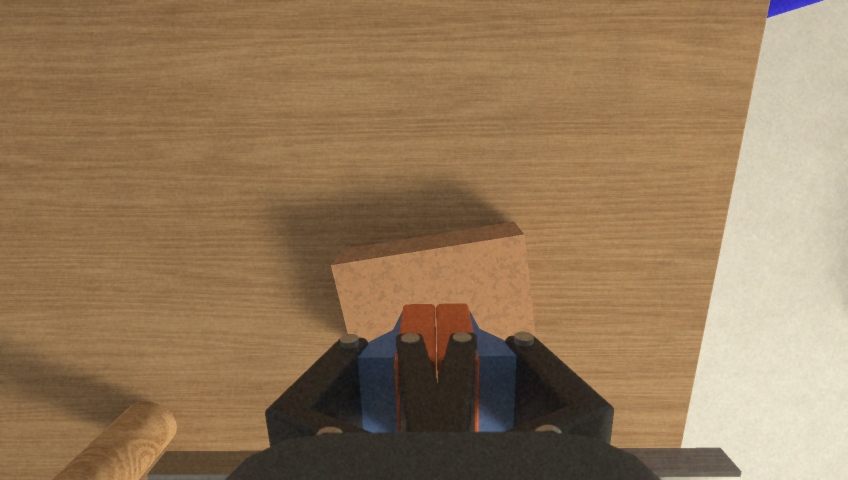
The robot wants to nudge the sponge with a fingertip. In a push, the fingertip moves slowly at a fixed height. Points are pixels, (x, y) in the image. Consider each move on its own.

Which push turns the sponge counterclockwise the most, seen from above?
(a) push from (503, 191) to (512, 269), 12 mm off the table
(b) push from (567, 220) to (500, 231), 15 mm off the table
(b)

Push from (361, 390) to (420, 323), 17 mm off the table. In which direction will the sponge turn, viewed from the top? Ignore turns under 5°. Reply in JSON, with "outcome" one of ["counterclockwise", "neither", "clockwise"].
{"outcome": "clockwise"}

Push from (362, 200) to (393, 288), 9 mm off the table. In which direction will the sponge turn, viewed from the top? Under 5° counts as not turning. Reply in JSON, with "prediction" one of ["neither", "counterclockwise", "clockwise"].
{"prediction": "counterclockwise"}
